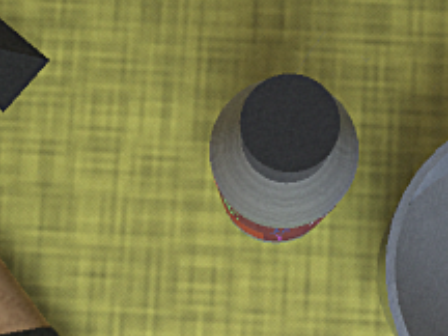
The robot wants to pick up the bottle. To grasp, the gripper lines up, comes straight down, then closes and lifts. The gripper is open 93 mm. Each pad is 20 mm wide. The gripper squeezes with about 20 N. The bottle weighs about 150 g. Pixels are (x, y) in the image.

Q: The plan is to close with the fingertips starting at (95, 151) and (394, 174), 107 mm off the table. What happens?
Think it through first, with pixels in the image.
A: Way in: clear.
The fingers overlap it by 22 mm from their tips.
Width at the pads: 33 mm
Once gripped, the pads press on it about 30° from head-on.
Weight: about 150 g
Center of mass: (280, 168), 7 mm horizontally from the middle of where it's gripped
The pads can hold that.
Answer: It's held firmly, and lifts cleanly.
